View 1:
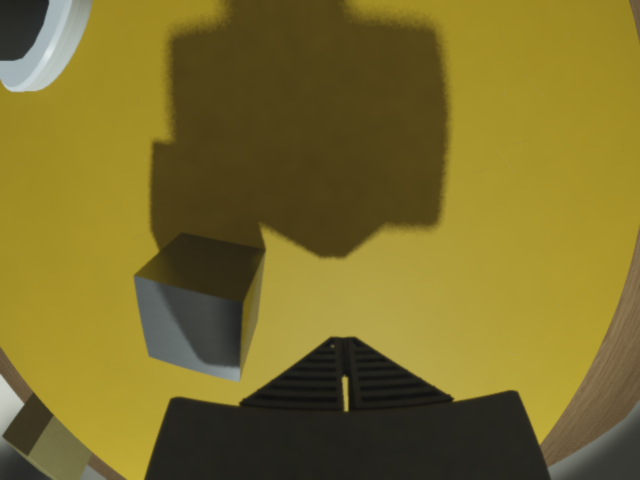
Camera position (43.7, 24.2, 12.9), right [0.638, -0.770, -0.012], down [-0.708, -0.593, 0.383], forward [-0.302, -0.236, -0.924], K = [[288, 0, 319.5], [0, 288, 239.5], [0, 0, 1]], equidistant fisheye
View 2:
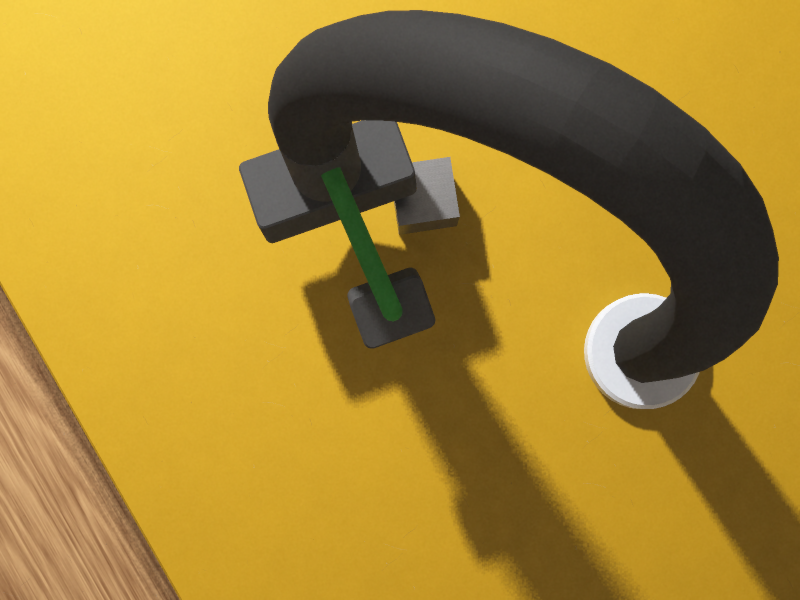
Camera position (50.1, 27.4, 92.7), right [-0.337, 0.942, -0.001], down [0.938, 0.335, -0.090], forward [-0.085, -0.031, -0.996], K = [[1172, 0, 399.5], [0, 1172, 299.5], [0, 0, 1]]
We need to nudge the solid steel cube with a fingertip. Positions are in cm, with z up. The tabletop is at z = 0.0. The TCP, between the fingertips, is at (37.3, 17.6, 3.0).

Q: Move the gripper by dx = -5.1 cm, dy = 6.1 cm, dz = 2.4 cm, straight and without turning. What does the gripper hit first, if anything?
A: The solid steel cube

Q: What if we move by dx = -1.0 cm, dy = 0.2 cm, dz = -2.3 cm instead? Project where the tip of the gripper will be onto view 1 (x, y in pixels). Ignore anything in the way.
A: (325, 318)
